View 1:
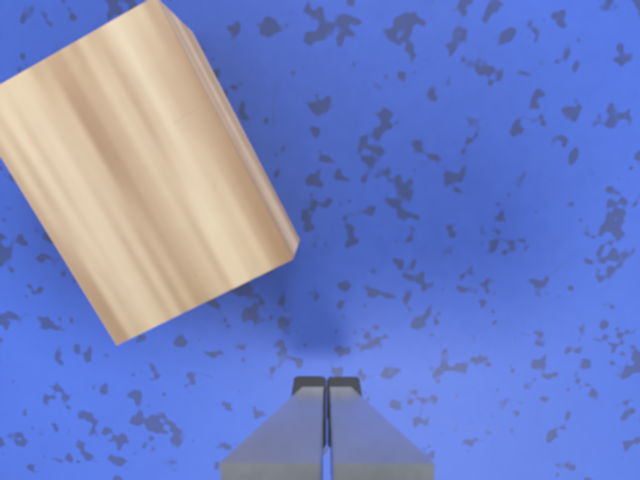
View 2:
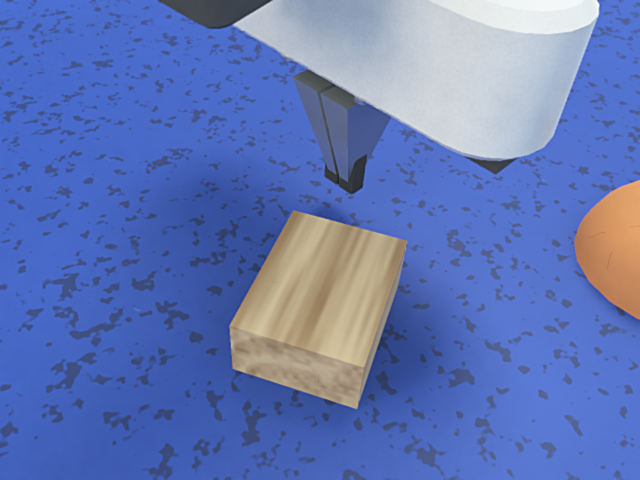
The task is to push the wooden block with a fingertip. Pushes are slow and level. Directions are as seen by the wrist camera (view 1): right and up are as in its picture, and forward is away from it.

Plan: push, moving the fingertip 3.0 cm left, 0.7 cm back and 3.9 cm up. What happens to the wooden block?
It slides along with almost no turn.
